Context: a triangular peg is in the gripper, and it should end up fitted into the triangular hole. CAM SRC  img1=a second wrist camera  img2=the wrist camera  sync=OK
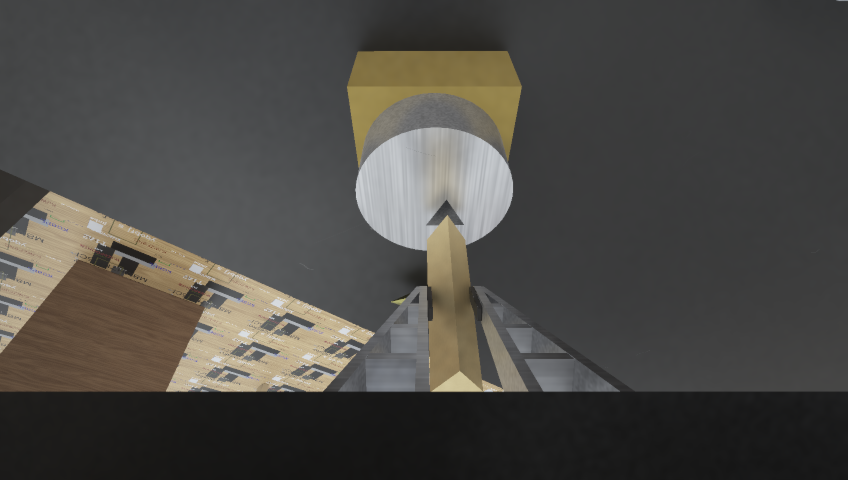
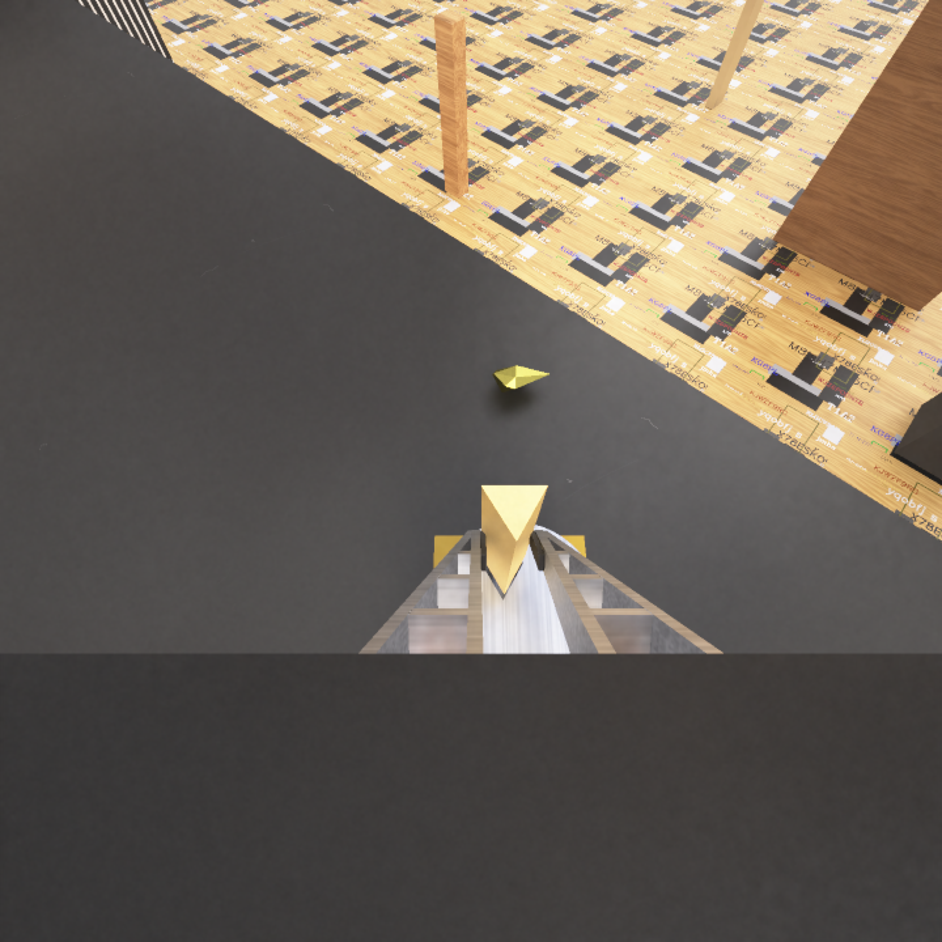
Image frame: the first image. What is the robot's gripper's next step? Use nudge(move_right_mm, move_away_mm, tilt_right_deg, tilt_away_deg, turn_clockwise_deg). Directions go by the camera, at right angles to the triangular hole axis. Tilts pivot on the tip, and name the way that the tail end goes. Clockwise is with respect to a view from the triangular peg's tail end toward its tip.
nudge(0.0, -0.1, -1, 0, 0)
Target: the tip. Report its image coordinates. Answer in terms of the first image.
(446, 231)
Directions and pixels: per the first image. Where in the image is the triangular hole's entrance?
(445, 217)
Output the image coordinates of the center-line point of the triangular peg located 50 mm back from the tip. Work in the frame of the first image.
(453, 326)
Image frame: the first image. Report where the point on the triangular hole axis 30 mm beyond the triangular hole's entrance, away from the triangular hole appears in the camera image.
(448, 264)
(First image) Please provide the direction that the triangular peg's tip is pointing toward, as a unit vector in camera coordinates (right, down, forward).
[-0.01, -0.72, 0.70]
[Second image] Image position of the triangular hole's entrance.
(502, 574)
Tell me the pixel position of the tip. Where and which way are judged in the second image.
(503, 568)
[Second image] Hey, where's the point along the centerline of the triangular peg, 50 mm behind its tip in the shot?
(510, 530)
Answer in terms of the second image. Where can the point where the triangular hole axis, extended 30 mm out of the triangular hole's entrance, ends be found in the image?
(506, 556)
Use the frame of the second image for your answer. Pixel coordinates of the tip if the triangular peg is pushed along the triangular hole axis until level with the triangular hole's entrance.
(502, 574)
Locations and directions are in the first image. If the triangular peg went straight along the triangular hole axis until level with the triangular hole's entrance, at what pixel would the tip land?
(445, 217)
